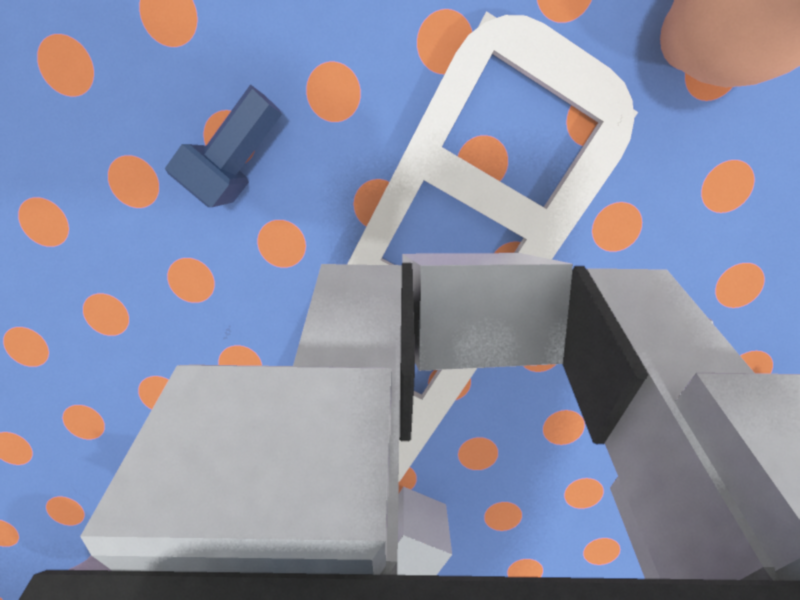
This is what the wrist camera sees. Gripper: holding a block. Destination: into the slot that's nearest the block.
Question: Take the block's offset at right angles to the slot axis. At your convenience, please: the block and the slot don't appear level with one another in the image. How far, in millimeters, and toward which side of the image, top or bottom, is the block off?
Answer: Toward the bottom, 4.0 mm

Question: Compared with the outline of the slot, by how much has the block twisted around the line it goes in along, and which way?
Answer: Anticlockwise, 28°.

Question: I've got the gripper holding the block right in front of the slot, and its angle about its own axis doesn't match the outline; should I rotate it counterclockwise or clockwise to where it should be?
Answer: Rotate it 28° clockwise.

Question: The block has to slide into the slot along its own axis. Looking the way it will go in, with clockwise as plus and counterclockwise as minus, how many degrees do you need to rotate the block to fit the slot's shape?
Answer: +28°

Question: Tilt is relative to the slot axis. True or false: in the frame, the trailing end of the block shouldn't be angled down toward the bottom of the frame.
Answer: False

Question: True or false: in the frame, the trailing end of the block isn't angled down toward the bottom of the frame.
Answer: True

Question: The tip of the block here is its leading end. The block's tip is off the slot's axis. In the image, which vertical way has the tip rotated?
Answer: Down

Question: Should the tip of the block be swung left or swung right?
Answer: It should be swung right.

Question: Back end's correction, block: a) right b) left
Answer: b

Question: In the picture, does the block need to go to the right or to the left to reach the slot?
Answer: It needs to go to the right.

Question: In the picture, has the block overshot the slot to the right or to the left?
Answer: It has overshot to the left.
